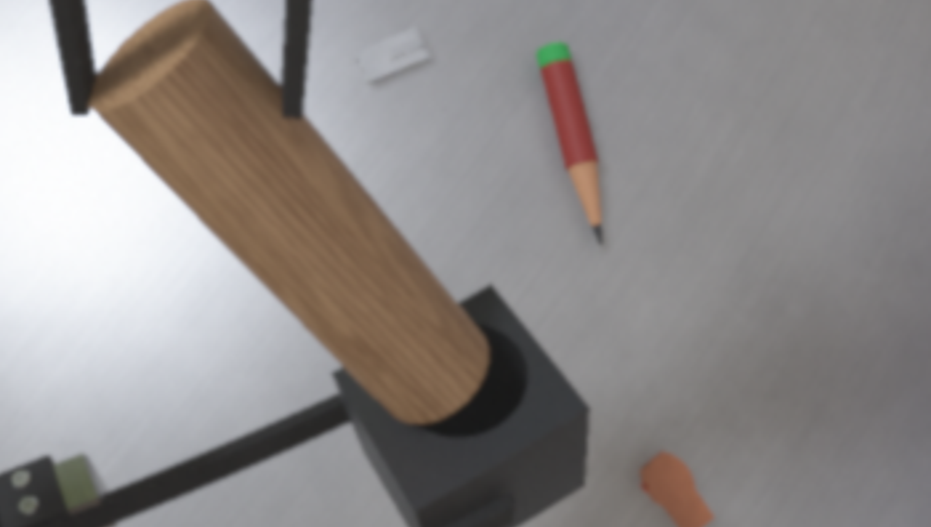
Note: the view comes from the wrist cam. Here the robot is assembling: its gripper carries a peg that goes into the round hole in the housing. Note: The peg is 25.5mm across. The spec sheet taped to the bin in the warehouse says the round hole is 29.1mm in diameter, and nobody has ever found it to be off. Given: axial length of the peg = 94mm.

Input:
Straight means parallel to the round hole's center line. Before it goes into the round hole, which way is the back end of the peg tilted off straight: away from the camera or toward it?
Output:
The back end is tilted 9° away from the camera.
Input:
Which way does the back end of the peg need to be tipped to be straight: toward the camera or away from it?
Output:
The back end needs to be tipped toward the camera.
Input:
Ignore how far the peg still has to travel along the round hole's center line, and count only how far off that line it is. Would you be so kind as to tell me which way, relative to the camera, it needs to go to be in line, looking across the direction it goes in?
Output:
Away from the camera
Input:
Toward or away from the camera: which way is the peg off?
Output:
Toward the camera
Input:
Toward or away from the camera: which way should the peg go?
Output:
Away from the camera
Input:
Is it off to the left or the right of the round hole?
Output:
left
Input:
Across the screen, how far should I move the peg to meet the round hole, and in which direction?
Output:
5.7 mm to the right
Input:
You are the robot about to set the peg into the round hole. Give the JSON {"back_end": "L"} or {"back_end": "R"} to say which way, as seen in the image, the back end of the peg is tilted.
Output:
{"back_end": "L"}
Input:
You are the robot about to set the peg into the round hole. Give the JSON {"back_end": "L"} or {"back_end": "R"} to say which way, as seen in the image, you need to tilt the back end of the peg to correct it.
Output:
{"back_end": "R"}
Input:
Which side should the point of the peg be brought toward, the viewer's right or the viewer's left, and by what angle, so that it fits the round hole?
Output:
The viewer's left, 20°
